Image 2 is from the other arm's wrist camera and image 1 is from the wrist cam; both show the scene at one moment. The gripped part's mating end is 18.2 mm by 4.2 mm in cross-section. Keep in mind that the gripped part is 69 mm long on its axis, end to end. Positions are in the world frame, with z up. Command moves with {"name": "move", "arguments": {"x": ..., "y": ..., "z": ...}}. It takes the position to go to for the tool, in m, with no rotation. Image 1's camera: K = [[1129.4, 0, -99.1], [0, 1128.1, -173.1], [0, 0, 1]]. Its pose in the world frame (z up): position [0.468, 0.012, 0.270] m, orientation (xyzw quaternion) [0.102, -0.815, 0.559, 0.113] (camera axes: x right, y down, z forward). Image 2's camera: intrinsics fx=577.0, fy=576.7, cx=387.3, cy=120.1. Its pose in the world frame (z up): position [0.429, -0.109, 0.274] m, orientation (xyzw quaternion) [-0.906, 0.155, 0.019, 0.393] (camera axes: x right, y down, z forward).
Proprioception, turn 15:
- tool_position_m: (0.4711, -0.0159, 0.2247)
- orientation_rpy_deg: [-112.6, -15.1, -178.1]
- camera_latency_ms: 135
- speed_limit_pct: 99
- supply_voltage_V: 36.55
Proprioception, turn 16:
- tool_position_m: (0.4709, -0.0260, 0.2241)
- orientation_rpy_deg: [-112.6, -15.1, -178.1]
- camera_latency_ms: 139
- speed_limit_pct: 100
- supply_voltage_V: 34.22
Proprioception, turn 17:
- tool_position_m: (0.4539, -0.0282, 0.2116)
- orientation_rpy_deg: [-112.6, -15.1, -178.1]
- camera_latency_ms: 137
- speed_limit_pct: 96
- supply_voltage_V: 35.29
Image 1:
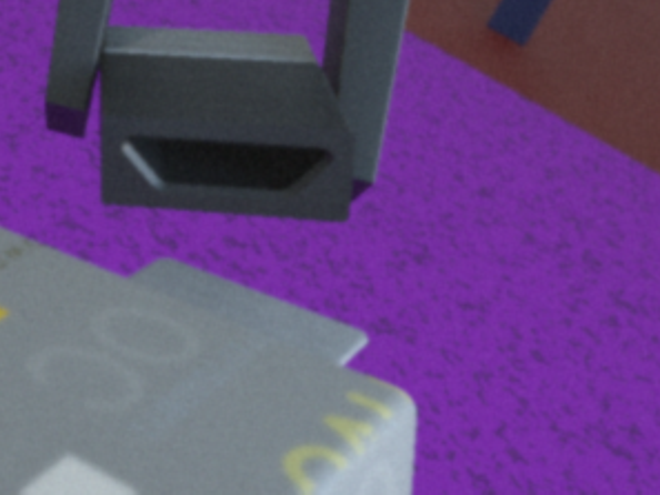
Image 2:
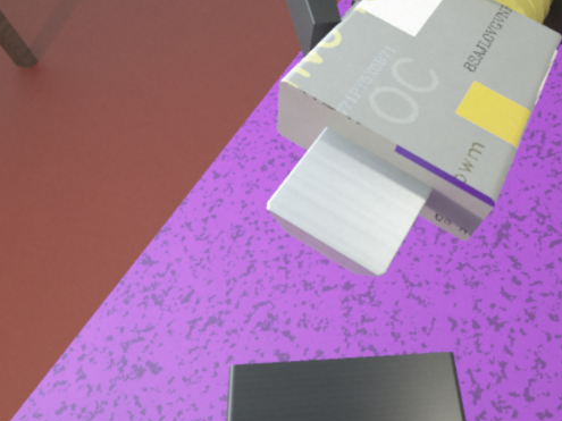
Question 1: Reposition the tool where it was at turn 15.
{"name": "move", "arguments": {"x": 0.4711, "y": -0.0159, "z": 0.2247}}

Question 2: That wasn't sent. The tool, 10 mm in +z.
{"name": "move", "arguments": {"x": 0.4539, "y": -0.0282, "z": 0.2216}}

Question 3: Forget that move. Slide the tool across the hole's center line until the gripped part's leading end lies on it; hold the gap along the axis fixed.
{"name": "move", "arguments": {"x": 0.4560, "y": -0.0290, "z": 0.2151}}
